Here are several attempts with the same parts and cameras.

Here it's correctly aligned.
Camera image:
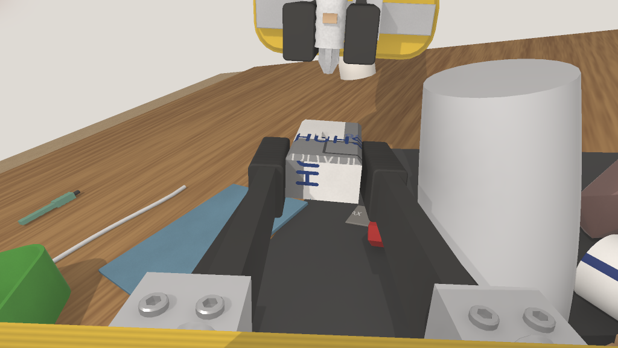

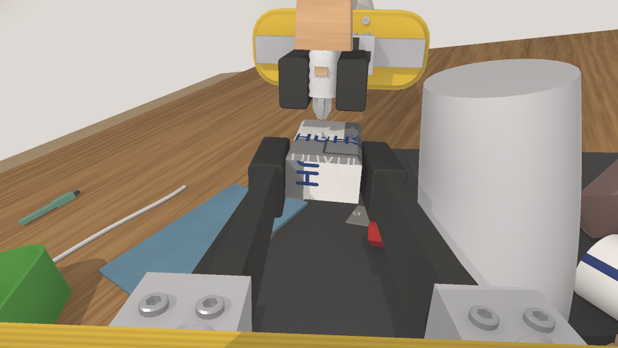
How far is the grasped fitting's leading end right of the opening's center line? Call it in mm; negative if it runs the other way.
-1.5
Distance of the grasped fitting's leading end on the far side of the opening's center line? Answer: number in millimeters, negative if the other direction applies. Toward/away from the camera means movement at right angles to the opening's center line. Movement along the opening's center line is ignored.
+1.5
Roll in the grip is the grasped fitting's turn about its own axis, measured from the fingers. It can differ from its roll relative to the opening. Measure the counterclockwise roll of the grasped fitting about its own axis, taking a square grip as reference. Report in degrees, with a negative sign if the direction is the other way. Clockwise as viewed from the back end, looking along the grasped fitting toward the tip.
-4
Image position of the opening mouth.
(325, 134)

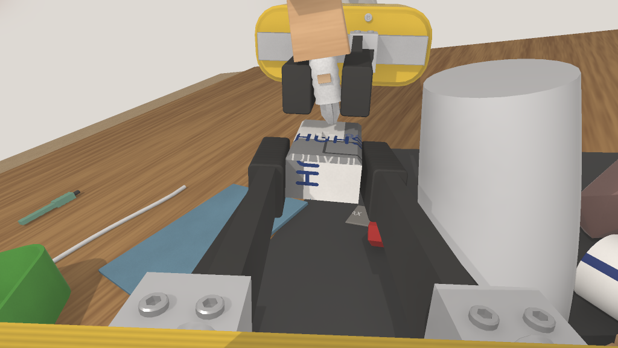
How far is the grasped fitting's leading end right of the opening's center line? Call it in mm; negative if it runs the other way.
+2.7
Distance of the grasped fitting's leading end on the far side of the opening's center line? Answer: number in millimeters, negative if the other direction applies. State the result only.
+3.4
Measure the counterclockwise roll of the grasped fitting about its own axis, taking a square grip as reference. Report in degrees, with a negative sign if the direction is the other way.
0
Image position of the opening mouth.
(325, 134)

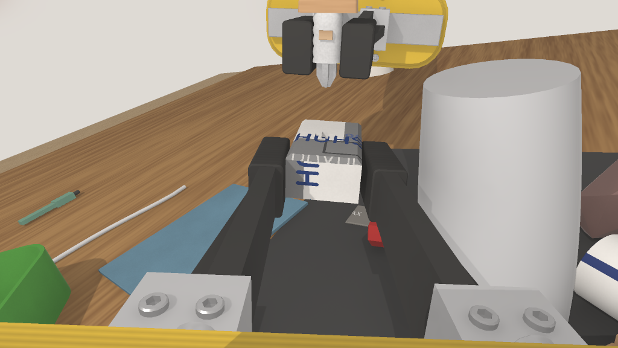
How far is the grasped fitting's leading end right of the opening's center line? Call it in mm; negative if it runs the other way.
-0.5
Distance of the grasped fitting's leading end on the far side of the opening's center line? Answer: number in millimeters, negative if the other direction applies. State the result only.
+4.0
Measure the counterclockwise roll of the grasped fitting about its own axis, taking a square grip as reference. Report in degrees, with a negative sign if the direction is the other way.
0
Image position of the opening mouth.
(325, 134)

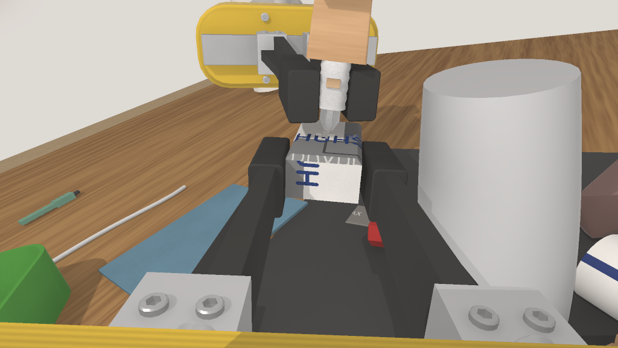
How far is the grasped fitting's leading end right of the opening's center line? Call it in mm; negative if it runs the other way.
+1.2
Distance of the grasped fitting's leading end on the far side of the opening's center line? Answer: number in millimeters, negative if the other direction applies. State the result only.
-4.7
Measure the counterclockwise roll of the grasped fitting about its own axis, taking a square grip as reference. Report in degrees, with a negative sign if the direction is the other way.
-17
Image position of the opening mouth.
(325, 134)

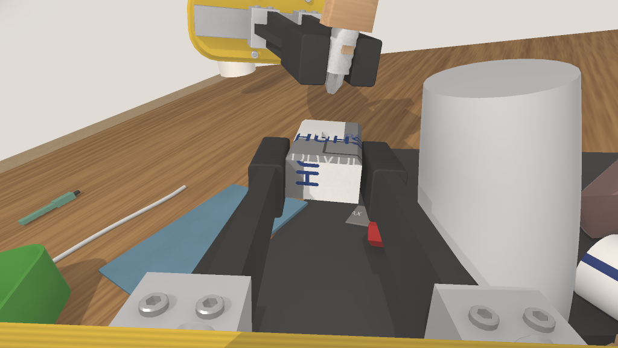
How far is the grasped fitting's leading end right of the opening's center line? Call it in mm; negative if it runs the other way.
+1.6
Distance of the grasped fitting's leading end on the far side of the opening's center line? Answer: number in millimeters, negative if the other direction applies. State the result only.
+15.3
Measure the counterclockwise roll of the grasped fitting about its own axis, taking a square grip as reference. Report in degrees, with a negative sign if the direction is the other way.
+10
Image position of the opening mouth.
(325, 134)
